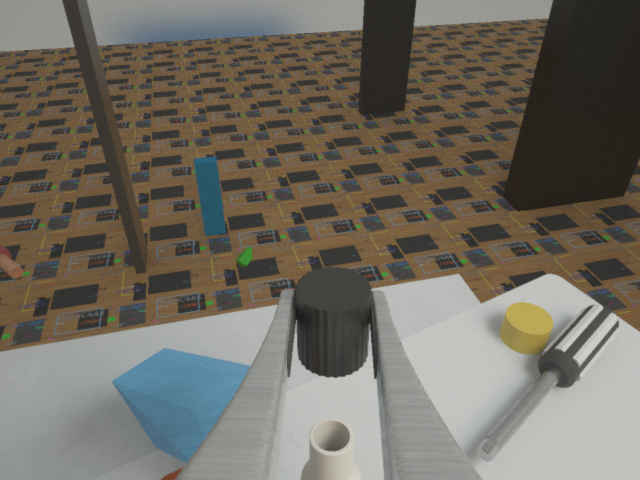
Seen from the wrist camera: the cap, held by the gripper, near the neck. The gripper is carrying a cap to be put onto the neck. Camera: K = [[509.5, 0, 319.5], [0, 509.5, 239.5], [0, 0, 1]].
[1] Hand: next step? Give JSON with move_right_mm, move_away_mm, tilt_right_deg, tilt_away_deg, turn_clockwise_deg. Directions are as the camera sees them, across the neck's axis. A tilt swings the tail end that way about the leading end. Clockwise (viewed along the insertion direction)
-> {"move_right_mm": 0.1, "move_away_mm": 0.6, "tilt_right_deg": 0, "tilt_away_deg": 0, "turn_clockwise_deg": 0}
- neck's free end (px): x=331, y=435
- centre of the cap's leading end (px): x=332, y=352
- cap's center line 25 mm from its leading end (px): x=333, y=288
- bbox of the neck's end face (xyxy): [309, 417, 354, 455]
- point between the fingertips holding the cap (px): x=333, y=296
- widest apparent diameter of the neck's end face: 45 px
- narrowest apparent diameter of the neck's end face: 38 px
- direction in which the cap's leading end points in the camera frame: [0.00, 0.86, 0.51]
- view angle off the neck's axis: 38°
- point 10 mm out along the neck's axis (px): x=331, y=416
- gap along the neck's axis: 4.15 cm
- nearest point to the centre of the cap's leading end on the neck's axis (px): x=332, y=350
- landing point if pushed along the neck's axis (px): x=331, y=436
